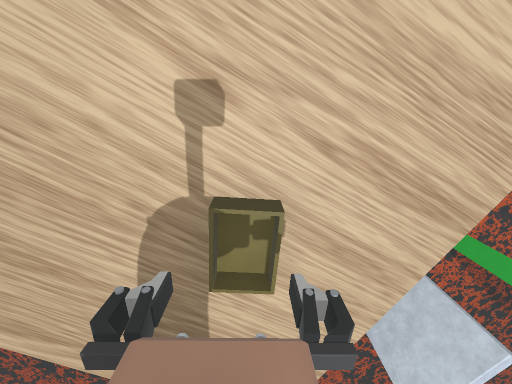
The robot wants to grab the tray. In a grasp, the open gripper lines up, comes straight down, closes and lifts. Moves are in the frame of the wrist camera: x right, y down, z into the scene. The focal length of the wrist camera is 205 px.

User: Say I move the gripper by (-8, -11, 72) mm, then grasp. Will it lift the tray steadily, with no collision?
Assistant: No.

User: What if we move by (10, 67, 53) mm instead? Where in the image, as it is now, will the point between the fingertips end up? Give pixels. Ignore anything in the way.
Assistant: (249, 329)

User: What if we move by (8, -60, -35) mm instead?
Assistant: (238, 195)

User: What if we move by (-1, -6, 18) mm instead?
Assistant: (232, 264)

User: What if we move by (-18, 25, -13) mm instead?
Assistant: (200, 332)

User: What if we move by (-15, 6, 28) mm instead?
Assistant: (217, 274)

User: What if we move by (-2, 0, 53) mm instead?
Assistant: (235, 257)

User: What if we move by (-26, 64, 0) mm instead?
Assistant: (194, 376)
